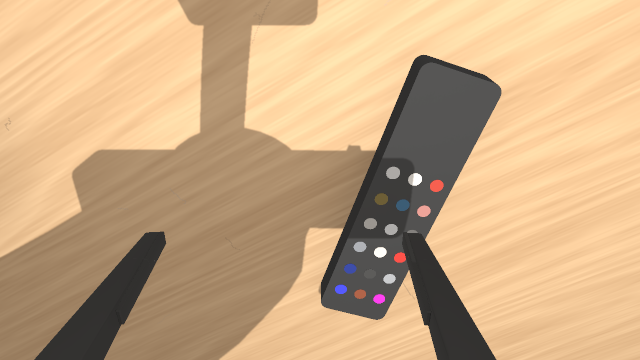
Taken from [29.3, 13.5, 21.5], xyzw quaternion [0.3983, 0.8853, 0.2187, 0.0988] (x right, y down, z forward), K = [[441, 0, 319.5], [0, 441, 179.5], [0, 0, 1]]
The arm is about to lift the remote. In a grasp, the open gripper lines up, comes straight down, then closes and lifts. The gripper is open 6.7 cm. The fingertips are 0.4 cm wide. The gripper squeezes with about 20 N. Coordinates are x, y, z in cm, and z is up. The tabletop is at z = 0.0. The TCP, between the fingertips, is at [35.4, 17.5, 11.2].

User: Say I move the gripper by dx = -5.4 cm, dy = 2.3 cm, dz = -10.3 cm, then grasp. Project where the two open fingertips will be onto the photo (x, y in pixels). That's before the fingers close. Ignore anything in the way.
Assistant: [340, 63] and [485, 63]

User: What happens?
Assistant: A finger catches its edge, and pushes it aside.
